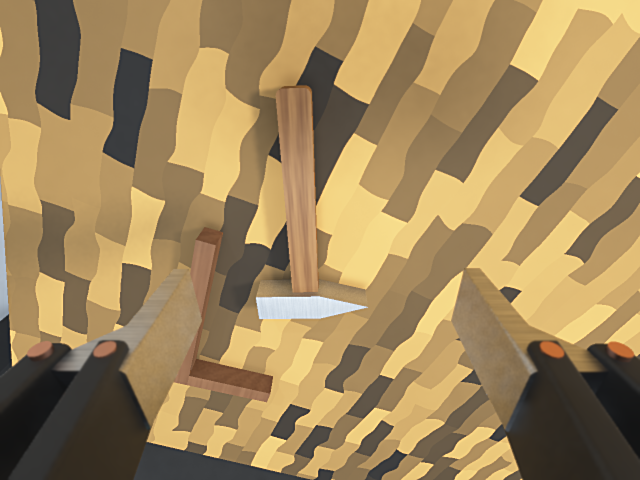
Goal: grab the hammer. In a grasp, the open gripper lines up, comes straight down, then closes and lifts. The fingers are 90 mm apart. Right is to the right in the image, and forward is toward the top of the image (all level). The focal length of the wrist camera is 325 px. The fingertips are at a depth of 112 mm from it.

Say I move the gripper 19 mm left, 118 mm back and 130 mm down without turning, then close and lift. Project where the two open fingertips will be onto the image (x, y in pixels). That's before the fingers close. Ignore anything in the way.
[251, 306] and [354, 306]

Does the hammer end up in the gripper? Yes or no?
No

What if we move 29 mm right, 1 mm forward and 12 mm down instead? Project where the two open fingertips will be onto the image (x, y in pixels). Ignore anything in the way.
[283, 274] and [524, 274]

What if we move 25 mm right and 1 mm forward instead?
[267, 293] and [531, 293]

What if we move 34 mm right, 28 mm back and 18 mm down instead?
[299, 319] and [507, 319]

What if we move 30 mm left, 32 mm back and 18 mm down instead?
[156, 326] and [359, 326]
